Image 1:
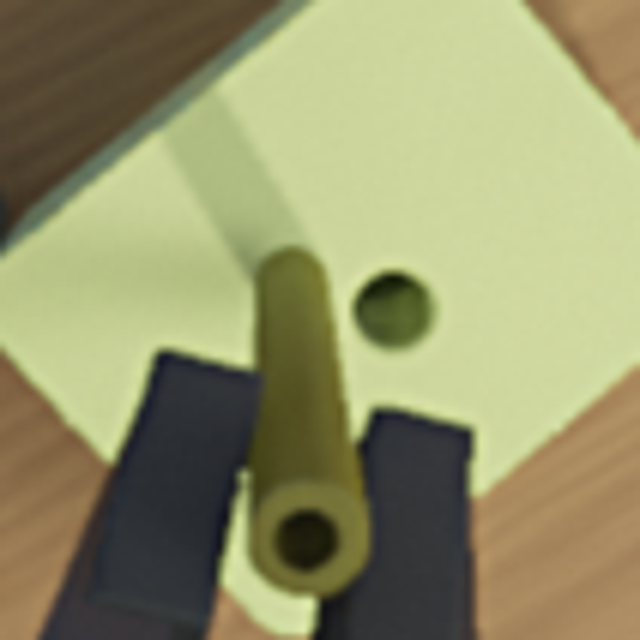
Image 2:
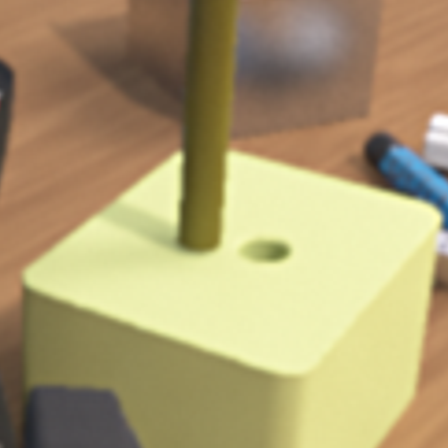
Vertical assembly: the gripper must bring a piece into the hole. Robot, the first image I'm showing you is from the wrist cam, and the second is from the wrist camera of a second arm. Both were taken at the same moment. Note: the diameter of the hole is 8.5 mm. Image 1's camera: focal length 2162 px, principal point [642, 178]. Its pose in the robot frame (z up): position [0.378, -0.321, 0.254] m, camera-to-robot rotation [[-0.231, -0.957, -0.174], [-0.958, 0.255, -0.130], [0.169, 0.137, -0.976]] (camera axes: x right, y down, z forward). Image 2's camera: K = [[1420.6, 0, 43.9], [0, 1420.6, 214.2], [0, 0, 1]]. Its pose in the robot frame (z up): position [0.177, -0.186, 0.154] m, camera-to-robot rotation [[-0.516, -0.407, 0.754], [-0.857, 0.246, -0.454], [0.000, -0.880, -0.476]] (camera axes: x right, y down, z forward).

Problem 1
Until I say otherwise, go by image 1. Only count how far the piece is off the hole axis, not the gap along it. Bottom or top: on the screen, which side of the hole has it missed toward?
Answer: top
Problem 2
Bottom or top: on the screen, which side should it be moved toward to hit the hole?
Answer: bottom
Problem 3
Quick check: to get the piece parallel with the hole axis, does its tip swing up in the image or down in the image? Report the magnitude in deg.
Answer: 0°
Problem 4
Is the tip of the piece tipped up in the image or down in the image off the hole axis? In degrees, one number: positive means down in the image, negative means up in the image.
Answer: 0
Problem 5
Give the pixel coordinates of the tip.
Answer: [292, 282]
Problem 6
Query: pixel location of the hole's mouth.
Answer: [392, 310]
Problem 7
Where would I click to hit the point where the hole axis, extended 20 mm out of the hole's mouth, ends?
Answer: [404, 352]
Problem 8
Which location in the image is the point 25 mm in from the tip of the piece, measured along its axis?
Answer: [295, 334]
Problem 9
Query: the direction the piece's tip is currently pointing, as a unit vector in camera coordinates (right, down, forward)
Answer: [-0.17, -0.14, 0.98]
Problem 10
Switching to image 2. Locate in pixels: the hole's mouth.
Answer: [263, 248]
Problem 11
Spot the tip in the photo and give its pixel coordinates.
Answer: [199, 241]
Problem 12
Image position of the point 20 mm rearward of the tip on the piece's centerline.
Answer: [206, 131]
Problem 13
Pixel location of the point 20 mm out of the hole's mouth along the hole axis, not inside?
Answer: [272, 138]
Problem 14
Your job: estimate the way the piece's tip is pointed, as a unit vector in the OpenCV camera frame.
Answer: [0.00, 0.88, 0.48]
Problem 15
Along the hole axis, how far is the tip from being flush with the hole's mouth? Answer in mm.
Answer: 1.2 mm
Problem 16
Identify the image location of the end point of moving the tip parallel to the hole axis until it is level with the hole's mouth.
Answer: [199, 247]
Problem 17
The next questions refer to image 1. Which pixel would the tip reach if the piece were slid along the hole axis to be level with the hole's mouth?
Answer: [292, 280]
